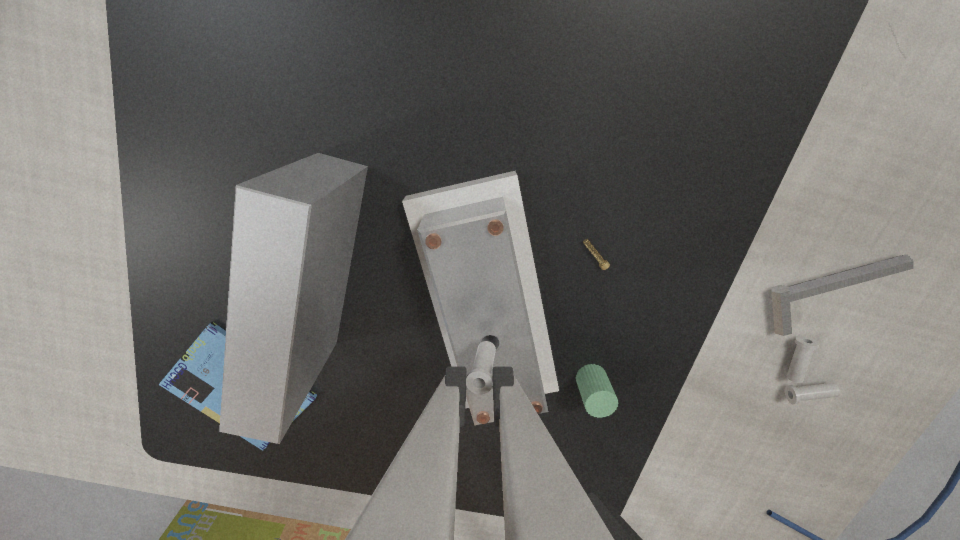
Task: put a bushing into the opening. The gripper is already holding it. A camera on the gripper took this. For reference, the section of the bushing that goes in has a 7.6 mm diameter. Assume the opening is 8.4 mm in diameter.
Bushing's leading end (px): [486, 348]
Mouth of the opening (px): [490, 344]
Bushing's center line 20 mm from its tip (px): [480, 377]
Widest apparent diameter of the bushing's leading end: 18 px
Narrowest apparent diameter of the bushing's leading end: 15 px
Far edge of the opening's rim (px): [490, 352]
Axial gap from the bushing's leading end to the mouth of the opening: 10.0 mm
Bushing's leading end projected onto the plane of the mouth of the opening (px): [486, 336]
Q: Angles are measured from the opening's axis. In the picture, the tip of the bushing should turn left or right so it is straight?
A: left
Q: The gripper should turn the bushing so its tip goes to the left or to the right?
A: So the tip goes to the left.
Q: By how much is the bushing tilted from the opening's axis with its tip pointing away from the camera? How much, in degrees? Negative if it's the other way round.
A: -0.5
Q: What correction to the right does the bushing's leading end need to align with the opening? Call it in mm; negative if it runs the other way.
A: 1.5
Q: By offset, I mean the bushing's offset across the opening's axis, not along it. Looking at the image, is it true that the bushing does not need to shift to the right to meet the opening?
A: No
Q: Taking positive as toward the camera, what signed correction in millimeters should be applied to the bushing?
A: -3.8 mm
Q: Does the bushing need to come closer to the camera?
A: No.
